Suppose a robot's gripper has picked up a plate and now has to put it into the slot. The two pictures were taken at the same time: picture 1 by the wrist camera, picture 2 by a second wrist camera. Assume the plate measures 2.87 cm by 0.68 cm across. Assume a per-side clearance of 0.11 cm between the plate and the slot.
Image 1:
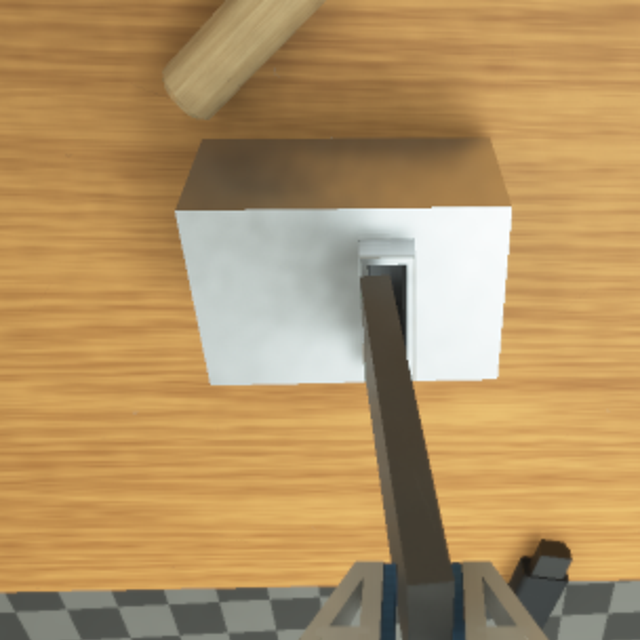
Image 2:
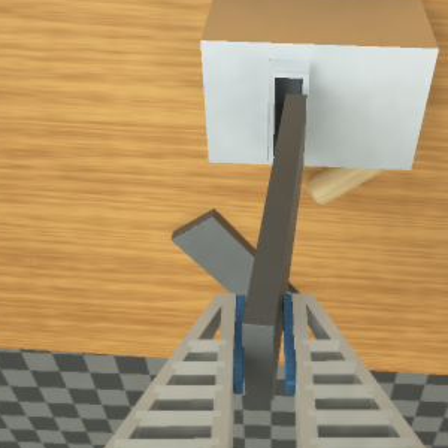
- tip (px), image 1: (377, 330)
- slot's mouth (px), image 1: (388, 323)
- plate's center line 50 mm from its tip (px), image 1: (400, 465)
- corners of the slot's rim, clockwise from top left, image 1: (367, 265), (407, 264), (407, 375), (372, 376)
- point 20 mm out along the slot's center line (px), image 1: (390, 370)
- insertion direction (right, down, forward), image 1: [-0.06, -0.69, 0.72]
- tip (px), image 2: (295, 132)
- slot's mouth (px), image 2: (287, 119)
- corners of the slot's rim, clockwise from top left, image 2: (275, 77), (303, 78), (298, 157), (273, 156)
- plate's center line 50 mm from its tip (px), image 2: (279, 232)
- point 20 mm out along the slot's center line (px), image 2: (285, 153)
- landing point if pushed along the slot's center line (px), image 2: (295, 123)
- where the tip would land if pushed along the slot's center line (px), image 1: (376, 318)
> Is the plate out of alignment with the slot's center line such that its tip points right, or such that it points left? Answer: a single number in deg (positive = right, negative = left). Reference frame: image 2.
4
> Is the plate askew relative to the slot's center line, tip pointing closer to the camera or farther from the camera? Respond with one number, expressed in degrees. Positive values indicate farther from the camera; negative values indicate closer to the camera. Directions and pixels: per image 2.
-1
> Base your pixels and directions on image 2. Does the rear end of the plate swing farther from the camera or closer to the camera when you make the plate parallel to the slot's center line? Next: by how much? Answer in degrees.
closer, 1°
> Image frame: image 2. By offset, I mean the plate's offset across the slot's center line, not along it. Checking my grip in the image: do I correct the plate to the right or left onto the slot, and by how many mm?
Left, 2.8 mm
